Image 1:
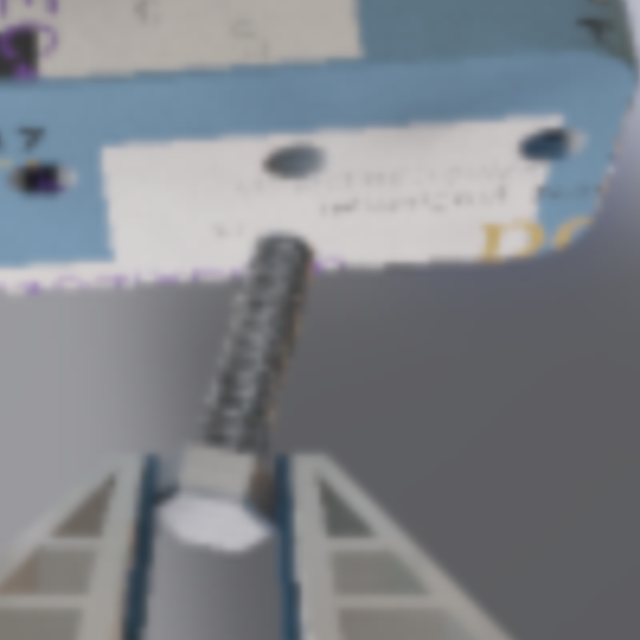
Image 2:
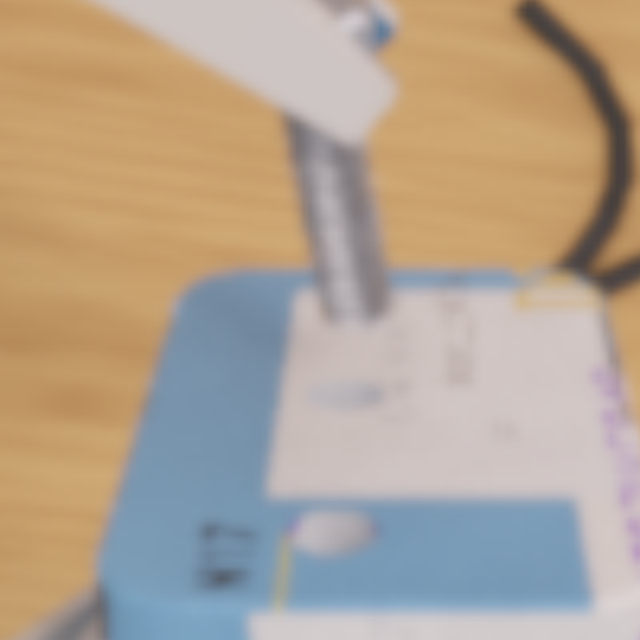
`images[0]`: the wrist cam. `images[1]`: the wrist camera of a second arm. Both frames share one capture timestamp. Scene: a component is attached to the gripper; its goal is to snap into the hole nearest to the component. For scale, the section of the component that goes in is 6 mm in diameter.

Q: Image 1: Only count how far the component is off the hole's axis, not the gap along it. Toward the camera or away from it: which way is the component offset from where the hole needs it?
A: Away

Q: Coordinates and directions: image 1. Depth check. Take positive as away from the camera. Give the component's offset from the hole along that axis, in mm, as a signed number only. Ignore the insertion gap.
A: +1.1

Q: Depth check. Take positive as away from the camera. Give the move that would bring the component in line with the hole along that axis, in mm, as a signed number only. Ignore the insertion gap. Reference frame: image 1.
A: -1.1

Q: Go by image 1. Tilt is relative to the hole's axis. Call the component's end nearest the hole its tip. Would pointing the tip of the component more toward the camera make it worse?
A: No

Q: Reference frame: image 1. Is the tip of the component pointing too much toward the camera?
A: No

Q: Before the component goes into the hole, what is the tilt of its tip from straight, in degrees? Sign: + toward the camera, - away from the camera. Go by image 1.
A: -9°

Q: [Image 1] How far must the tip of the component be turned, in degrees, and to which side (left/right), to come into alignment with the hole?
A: 17 degrees, left

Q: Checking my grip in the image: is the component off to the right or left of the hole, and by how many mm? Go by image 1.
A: Left, 1.9 mm

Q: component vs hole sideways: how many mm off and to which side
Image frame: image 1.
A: 1.9 mm, left
